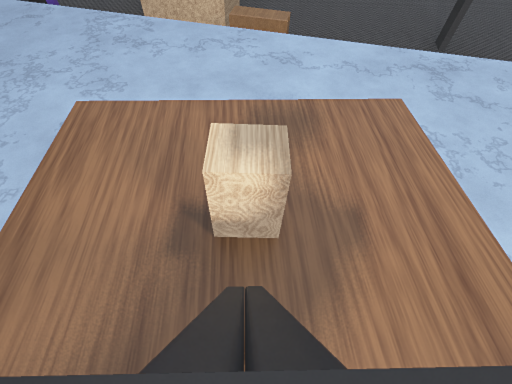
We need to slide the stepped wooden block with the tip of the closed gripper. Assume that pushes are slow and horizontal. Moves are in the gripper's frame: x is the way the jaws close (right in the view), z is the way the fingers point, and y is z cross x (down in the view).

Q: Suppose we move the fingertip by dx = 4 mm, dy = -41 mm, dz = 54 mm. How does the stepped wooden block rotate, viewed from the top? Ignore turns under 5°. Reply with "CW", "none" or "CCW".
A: none

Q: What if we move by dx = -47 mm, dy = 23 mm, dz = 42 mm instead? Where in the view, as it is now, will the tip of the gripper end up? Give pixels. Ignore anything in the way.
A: [161, 282]

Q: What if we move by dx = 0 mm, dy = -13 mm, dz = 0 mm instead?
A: [245, 262]

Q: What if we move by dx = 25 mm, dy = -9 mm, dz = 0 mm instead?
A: [307, 269]

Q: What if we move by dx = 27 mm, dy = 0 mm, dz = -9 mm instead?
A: [317, 303]

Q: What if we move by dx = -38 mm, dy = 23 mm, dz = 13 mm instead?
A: [162, 318]

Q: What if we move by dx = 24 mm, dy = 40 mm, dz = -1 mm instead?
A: [298, 371]
